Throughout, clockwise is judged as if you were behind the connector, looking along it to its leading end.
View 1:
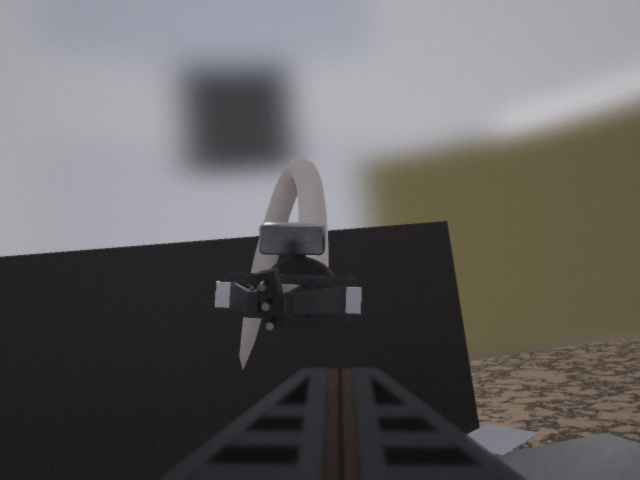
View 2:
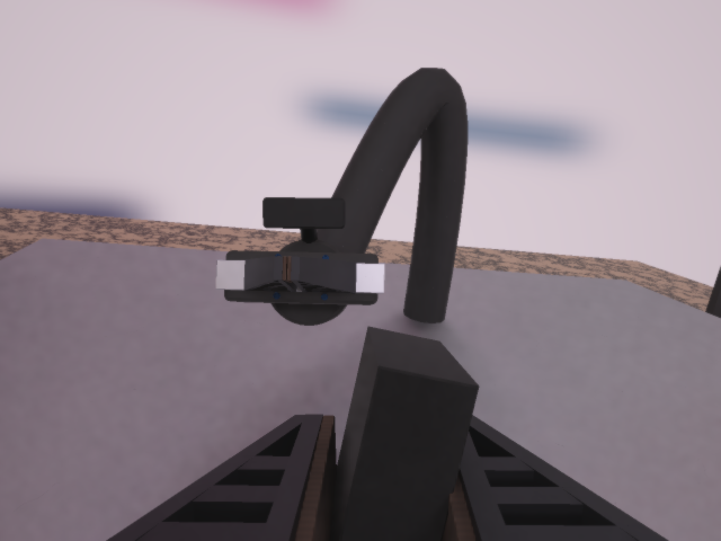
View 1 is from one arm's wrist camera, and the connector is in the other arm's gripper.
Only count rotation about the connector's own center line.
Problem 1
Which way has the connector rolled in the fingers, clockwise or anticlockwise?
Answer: Clockwise
